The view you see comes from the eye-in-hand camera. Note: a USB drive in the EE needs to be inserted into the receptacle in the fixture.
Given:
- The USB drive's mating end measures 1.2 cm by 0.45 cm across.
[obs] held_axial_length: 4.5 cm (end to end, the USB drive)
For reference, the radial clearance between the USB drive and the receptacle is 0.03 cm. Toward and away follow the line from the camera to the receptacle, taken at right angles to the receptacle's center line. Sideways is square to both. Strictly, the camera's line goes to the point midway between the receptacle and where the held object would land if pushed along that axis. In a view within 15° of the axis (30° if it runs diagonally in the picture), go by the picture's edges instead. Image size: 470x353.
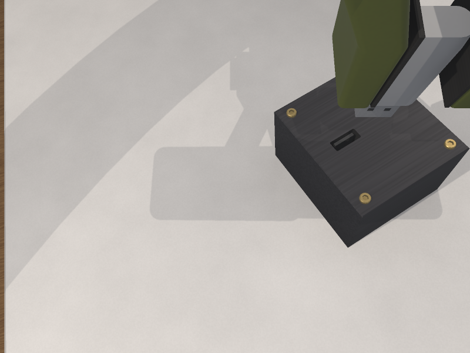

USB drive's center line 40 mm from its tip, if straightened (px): [404, 13]
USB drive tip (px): [372, 111]
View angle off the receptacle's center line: 33°
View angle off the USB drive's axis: 32°
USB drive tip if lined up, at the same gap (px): [359, 87]
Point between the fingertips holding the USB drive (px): [403, 68]
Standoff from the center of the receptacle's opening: 34.0 mm

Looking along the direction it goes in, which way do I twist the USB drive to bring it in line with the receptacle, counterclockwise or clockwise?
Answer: Twist it 32° counterclockwise.
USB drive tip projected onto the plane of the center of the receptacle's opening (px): [355, 161]
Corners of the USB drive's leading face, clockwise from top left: [353, 105], [389, 105], [391, 117], [355, 117]

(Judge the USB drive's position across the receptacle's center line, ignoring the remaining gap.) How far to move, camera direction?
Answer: 8.7 mm away from the camera.

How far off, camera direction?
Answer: 8.7 mm too close to the camera.
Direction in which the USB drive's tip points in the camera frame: [0.00, 0.30, 0.96]

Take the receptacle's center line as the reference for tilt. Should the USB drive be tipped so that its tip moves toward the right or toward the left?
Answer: Its tip should move toward the right.

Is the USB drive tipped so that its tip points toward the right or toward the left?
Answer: Its tip points toward the left.
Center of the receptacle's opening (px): [345, 139]

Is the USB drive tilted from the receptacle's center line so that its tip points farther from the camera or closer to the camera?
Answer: Farther
